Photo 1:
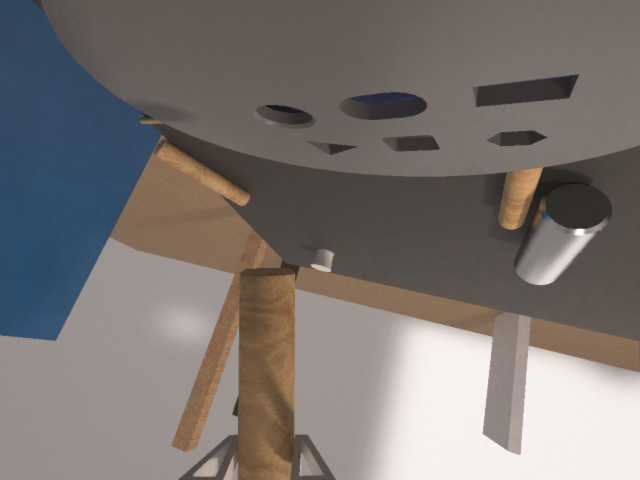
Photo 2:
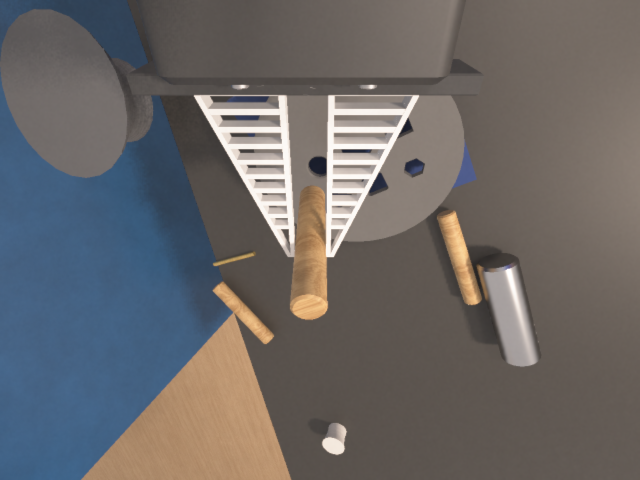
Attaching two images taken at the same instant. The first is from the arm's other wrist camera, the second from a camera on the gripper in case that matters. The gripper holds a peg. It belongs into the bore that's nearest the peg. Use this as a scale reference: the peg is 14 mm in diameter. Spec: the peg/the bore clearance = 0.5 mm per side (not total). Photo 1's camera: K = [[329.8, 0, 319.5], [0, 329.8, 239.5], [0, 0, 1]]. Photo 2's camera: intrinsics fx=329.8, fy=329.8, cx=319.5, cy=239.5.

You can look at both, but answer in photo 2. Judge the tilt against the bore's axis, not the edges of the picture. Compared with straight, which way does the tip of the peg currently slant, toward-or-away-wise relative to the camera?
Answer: Away from the camera
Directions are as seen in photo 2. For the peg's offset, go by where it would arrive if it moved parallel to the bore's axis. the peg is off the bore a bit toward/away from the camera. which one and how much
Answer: toward, 4 mm
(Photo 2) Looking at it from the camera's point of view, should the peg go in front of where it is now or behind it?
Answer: behind
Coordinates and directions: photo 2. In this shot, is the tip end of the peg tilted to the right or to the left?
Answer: It's tilted to the left.
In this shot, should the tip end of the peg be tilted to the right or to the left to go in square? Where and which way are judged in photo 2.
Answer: It should be tilted to the right.
